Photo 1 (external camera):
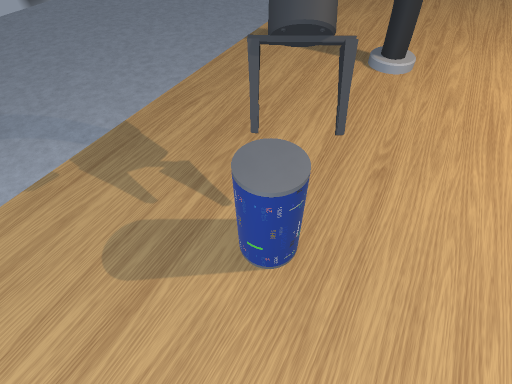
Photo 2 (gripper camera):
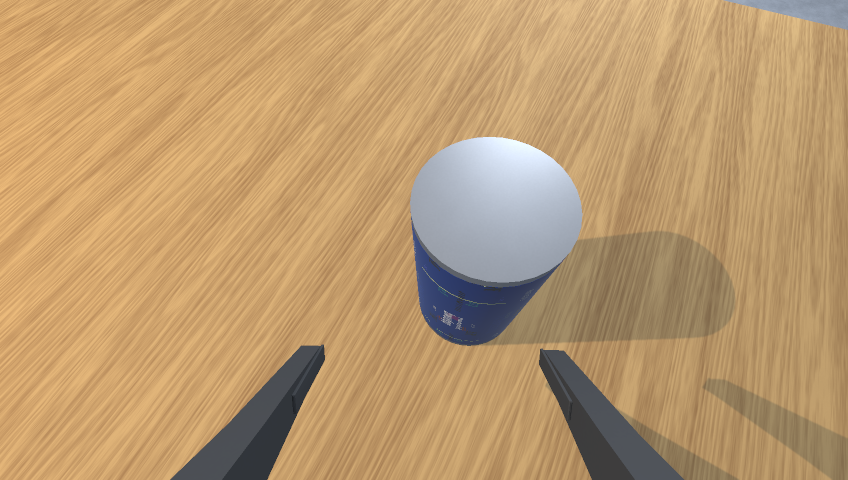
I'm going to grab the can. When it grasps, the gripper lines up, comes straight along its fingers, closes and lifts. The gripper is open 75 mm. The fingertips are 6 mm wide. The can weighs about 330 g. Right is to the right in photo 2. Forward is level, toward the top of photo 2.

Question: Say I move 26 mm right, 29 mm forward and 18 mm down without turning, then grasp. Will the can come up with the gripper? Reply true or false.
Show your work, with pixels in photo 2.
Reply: Open fingertips: (403, 289) and (579, 292)
Their height above the table: 93 mm
Way in: clear.
The fingers overlap it by 14 mm from their tips.
They meet a corner or a slope.
That's too steep for friction to hold.
Answer: false

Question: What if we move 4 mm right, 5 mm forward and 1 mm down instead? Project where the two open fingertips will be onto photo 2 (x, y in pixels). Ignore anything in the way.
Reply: (337, 339) and (547, 343)
